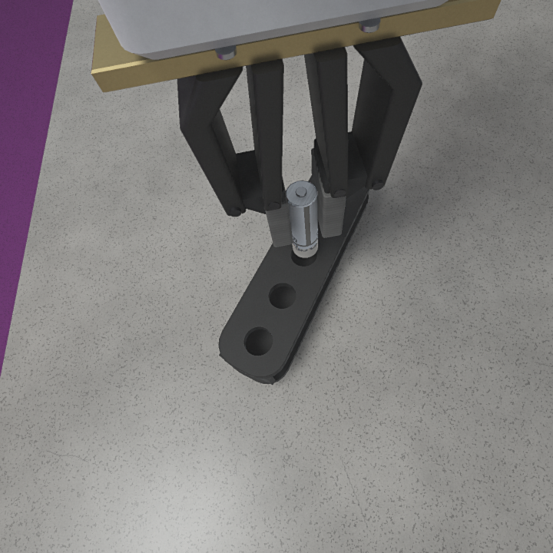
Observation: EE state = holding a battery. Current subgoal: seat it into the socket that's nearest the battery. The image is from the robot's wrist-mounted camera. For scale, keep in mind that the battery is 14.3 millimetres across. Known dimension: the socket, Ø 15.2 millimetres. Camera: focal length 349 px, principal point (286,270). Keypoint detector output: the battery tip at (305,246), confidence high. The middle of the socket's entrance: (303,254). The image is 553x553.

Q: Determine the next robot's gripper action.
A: Move the battery 1.1 mm to the left and 2.7 mm nearer to the camera. Then push it straight in.
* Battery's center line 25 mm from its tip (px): (303,223)
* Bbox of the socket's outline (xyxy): [290, 243, 317, 266]
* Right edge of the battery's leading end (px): (317,245)
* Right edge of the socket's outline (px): (317,253)
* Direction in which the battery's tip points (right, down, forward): [0.08, 0.41, 0.91]
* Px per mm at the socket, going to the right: 1.7
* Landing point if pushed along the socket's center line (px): (305,250)
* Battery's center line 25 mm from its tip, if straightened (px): (303,222)
